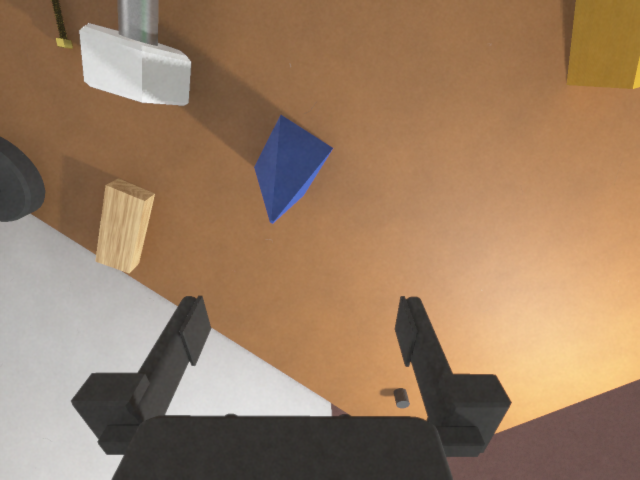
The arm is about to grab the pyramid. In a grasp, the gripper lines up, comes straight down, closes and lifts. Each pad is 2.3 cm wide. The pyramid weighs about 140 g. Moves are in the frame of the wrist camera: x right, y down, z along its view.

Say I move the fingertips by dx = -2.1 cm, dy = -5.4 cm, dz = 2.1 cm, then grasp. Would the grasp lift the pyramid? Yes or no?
Yes

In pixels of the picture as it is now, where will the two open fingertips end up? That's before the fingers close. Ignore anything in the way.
(186, 211) and (352, 211)

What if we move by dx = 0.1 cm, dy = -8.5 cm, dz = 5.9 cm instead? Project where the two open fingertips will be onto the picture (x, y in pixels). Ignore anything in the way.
(240, 172) and (376, 172)

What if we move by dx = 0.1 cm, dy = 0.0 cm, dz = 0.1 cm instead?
(209, 311) and (397, 312)
